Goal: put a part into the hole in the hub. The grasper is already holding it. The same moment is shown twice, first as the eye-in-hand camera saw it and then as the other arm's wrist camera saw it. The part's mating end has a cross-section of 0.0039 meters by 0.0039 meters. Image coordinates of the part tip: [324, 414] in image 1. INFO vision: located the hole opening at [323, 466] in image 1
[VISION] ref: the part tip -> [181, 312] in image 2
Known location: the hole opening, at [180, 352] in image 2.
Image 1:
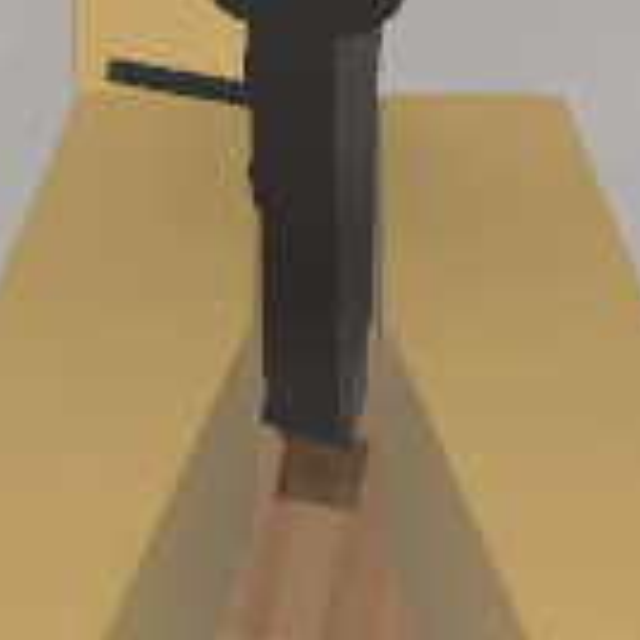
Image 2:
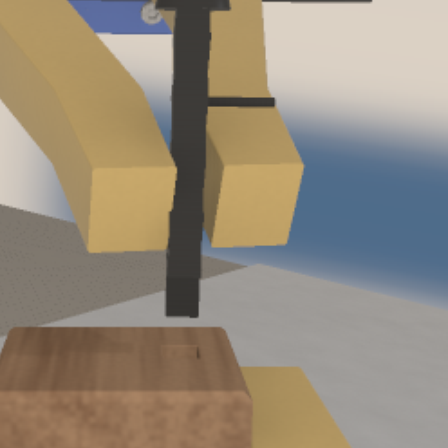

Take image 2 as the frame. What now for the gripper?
Twist the part 3° counterclockwise, as seen from its back end. Then guide it straight in.
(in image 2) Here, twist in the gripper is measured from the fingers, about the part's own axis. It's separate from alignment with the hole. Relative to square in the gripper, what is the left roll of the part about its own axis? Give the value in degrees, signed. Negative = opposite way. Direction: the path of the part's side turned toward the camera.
13
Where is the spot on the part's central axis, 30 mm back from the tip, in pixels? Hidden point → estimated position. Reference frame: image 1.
[315, 33]
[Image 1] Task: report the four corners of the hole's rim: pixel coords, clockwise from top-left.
[291, 423], [370, 437], [356, 510], [275, 496]
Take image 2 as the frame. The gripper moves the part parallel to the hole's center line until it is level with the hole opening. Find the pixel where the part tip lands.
[180, 352]
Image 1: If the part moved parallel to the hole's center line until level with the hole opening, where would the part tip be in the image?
[323, 464]
